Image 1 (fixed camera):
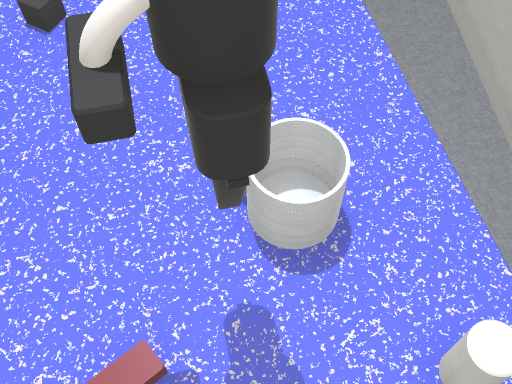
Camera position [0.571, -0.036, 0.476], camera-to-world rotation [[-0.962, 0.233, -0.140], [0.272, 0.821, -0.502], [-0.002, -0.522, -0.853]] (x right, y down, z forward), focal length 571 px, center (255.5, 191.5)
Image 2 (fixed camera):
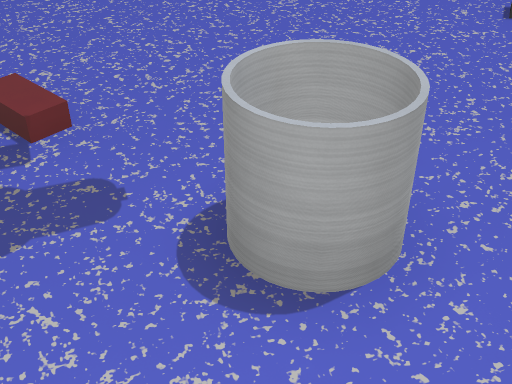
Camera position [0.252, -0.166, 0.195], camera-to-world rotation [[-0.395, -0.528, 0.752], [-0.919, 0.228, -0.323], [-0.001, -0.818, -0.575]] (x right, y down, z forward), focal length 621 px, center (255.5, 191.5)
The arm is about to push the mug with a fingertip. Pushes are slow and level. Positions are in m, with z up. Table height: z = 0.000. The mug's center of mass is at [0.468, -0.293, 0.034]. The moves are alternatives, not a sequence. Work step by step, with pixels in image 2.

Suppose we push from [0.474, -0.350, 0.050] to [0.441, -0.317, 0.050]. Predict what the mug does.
Center of mass: [321, 167]
Path: [417, 111] to [399, 157]
Looking along the push, its line passes 0.036 m left of the center of mass.
Pushing on the left turns it clockwise.
Answer: It slides, and turns clockwise by about 40° (seen from above).

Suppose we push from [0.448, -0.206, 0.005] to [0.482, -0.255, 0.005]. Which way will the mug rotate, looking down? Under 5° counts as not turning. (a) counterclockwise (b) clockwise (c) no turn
Center of mass: [321, 167]
Path: [163, 290] to [238, 219]
Looking along the push, its line passes 0.032 m left of the center of mass.
Pushing on the left turns it clockwise.
Answer: b

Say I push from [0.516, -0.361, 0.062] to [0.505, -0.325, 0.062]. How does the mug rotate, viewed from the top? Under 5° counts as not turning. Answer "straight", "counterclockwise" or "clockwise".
Center of mass: [321, 167]
Path: [393, 54] to [344, 72]
Looking along the push, its line passes 0.027 m right of the center of mass.
Pushing on the right turns it counterclockwise.
Answer: counterclockwise

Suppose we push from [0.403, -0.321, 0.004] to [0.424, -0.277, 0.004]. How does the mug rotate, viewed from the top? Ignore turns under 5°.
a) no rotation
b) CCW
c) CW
Center of mass: [321, 167]
Path: [443, 284] to [331, 282]
Looking along the push, its line passes 0.047 m left of the center of mass.
Pushing on the left turns it clockwise.
Answer: c

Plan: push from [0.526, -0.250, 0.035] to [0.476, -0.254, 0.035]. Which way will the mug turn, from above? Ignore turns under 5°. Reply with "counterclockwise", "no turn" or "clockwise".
Center of mass: [321, 167]
Path: [196, 128] to [239, 174]
Looking along the push, its line passes 0.038 m right of the center of mass.
Pushing on the right turns it counterclockwise.
Answer: counterclockwise
